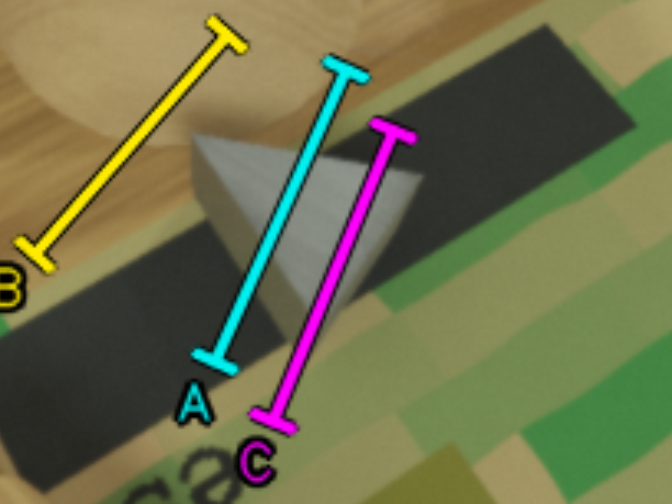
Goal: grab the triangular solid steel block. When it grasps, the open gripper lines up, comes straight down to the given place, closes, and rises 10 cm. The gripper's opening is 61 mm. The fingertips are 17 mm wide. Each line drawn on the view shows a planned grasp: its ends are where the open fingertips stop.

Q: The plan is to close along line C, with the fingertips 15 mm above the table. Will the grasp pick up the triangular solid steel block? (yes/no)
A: yes
